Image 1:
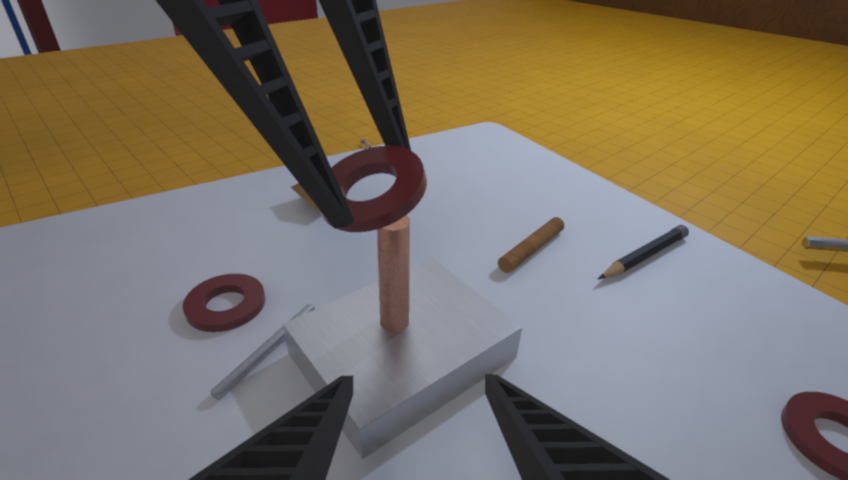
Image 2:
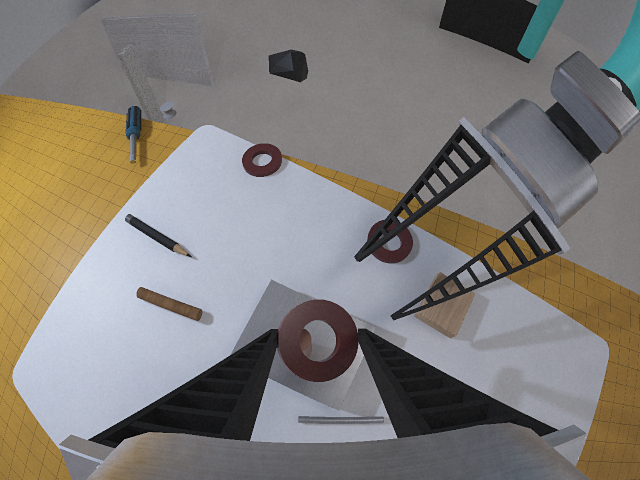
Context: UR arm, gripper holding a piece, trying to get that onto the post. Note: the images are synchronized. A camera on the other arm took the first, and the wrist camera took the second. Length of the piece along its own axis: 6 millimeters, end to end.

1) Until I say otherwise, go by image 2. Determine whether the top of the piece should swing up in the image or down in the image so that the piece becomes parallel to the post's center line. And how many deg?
up, 8°
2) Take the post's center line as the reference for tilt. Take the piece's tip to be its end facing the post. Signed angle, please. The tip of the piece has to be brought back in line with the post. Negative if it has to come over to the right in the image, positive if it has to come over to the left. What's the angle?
-17°
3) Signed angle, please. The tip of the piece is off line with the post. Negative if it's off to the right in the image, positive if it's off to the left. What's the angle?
17°
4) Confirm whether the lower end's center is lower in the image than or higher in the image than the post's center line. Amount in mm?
lower, 3.1 mm
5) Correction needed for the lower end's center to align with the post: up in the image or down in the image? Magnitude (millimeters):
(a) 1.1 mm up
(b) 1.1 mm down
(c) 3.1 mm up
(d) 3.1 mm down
c
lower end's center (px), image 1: (373, 192)
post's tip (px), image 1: (393, 220)
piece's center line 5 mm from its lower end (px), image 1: (369, 182)
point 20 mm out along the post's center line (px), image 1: (392, 179)
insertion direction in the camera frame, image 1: [-0.02, 0.82, 0.57]
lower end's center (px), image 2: (316, 340)
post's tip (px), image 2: (299, 339)
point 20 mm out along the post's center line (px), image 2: (297, 334)
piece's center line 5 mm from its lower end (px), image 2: (319, 340)
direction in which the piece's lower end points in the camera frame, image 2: [-0.31, 0.28, 0.91]
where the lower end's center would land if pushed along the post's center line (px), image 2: (316, 344)
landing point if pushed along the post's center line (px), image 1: (374, 230)
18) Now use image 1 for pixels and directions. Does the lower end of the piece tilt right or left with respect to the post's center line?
right
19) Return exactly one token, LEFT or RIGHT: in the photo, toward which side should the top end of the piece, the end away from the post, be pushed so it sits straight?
RIGHT
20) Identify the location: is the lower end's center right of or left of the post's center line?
left
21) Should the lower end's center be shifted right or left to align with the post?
right
